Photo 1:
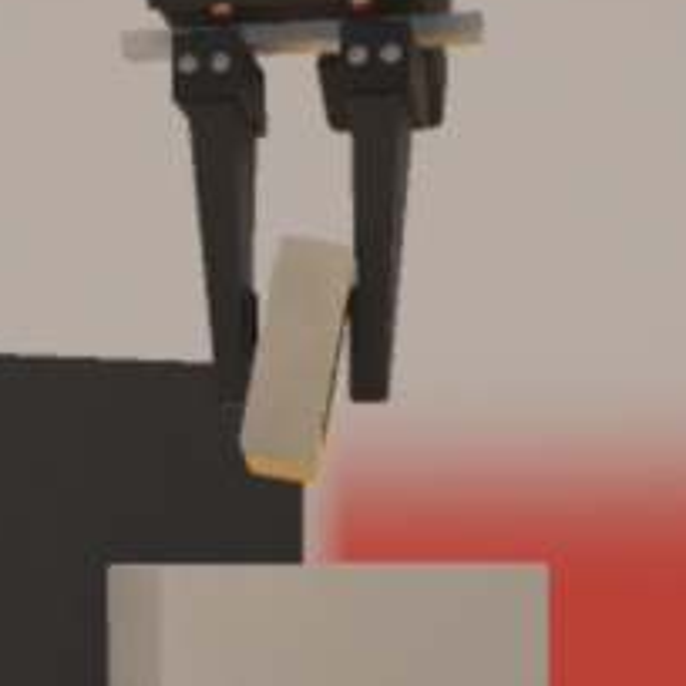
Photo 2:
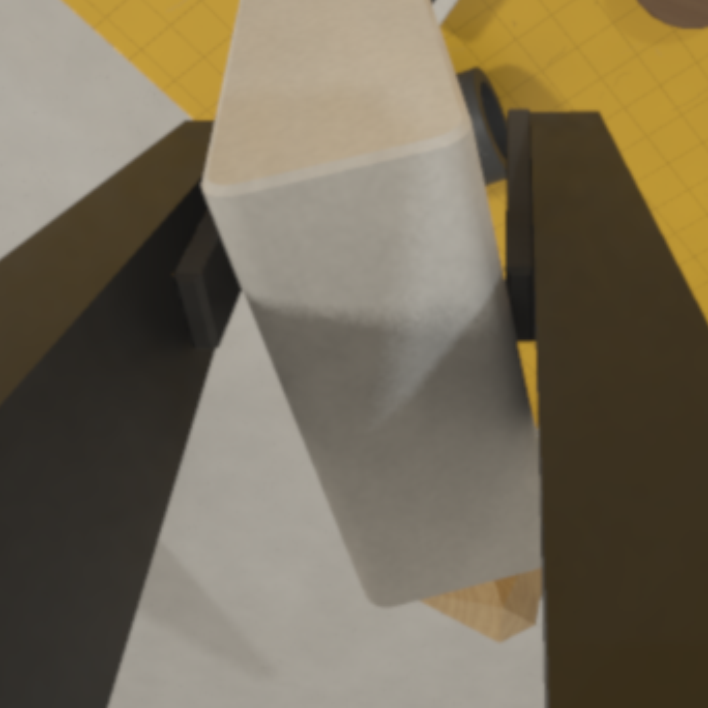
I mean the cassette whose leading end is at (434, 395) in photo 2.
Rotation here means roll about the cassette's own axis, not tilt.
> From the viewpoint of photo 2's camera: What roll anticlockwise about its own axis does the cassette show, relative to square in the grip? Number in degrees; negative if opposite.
+11

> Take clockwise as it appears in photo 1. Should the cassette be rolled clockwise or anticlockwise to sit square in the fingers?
anticlockwise

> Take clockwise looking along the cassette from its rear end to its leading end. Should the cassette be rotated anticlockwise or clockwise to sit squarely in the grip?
clockwise
